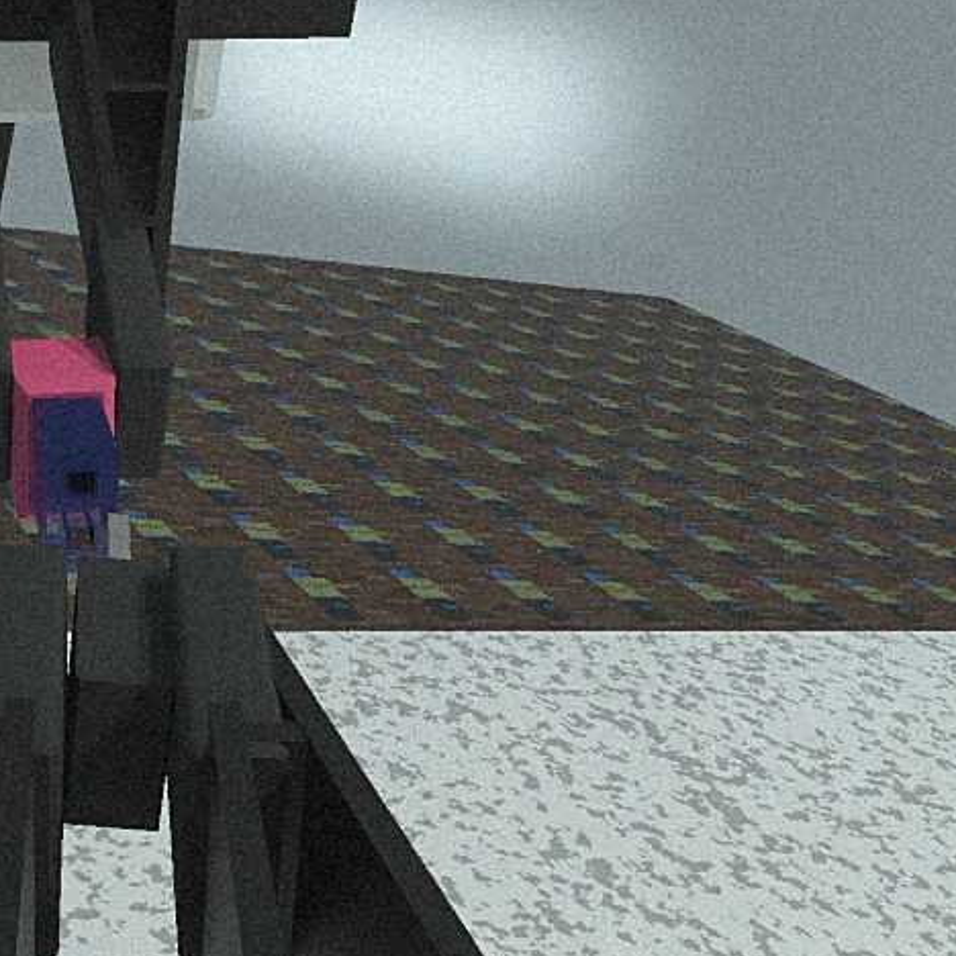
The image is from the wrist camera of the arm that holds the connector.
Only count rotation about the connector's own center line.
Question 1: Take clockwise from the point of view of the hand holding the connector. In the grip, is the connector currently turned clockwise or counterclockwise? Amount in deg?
clockwise, 4°
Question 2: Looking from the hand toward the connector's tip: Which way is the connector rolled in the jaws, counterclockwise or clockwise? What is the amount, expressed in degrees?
clockwise, 4°
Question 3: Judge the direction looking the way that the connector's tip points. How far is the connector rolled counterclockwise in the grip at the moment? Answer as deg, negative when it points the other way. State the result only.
-4
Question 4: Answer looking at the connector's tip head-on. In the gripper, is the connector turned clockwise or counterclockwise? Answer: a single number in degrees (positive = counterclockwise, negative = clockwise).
+4
